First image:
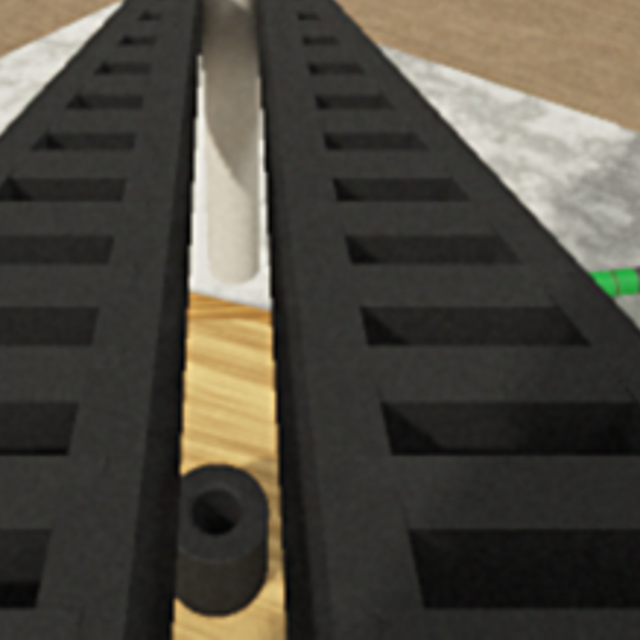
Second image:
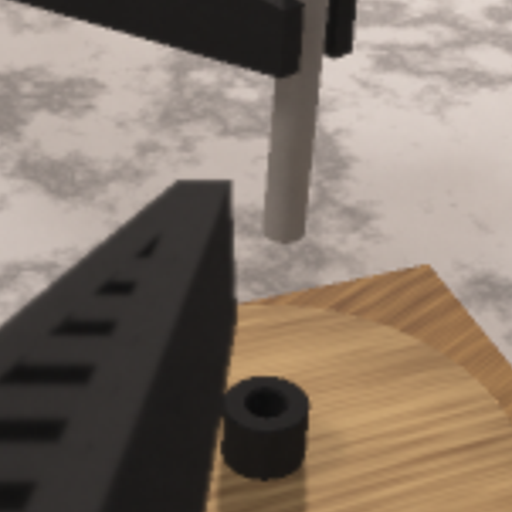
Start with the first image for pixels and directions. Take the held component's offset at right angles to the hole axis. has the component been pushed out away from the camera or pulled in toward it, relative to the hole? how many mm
pushed out away from the camera, 4.5 mm

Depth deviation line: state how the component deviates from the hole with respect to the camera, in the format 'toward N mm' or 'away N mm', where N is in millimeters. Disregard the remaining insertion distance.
away 4.5 mm

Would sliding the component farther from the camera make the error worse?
Yes

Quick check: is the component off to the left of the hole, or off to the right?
It's off to the right.

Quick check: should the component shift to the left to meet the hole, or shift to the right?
It should shift to the left.
